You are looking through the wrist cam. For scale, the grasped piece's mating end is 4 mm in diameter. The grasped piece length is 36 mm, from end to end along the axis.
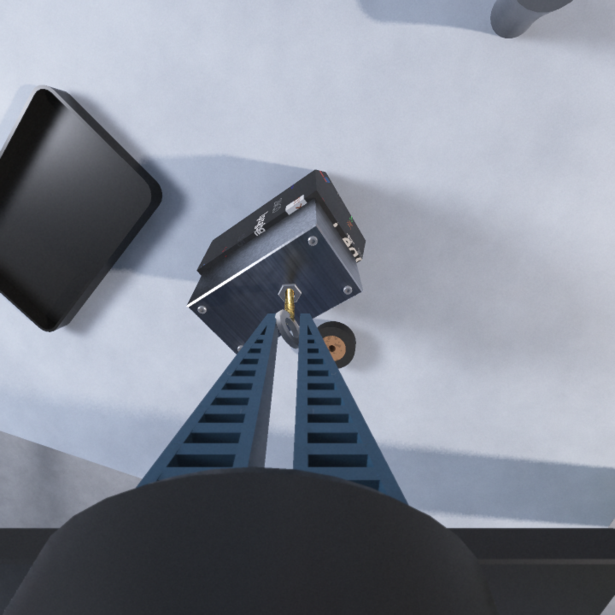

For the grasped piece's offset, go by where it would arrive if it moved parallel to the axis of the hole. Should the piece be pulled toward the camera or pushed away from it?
pushed
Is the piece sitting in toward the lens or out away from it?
in
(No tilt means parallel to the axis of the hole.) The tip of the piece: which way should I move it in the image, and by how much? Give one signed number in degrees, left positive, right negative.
-2°
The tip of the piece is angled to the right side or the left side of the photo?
It is angled to the left side.
